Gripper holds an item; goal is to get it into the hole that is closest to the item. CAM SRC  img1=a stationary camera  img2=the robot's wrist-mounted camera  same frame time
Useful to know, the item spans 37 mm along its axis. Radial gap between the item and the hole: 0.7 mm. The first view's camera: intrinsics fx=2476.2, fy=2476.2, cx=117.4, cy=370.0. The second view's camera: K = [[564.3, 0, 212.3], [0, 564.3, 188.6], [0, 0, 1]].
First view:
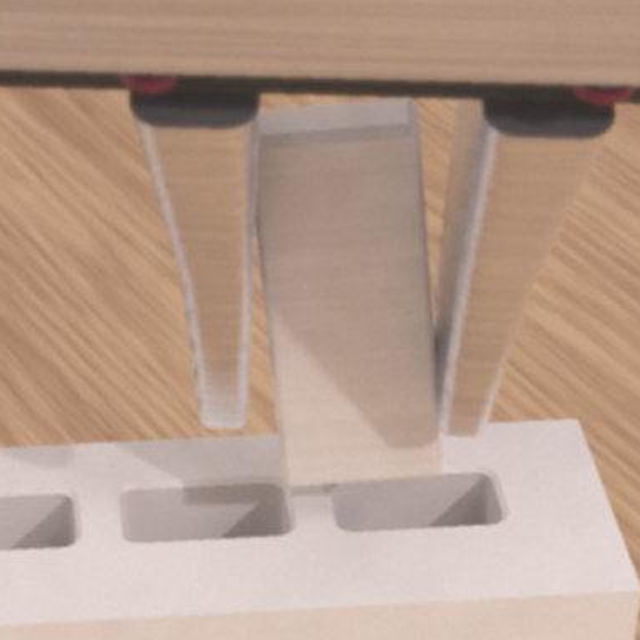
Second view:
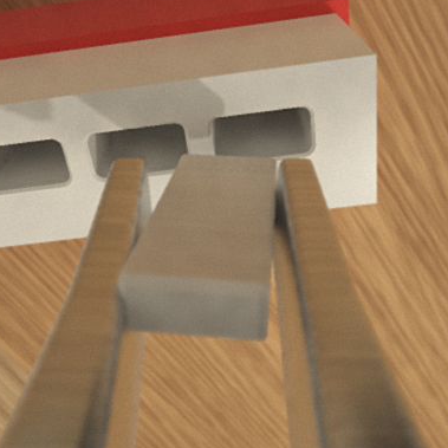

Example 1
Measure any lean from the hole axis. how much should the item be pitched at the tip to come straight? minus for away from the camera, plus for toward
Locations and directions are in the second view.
+6°
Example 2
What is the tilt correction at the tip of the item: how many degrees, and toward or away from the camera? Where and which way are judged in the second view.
6° toward the camera
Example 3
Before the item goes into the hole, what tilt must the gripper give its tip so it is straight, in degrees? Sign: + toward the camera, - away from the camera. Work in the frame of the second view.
+6°
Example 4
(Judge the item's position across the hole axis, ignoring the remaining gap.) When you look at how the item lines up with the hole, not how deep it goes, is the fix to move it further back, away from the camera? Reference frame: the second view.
No
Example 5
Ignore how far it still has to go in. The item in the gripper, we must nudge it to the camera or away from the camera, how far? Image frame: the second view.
To the camera, 2.9 mm.
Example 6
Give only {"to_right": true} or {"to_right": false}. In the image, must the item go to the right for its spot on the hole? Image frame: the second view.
{"to_right": true}
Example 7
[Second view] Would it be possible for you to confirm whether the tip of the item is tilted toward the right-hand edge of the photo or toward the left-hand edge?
It is tilted toward the right-hand edge.
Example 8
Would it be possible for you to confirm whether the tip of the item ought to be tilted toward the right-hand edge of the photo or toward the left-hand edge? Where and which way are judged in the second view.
It ought to be tilted toward the left-hand edge.
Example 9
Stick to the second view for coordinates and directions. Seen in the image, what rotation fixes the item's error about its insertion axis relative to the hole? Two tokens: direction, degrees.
anticlockwise 8
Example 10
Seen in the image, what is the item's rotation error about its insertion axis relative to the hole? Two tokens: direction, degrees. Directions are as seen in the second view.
clockwise 8
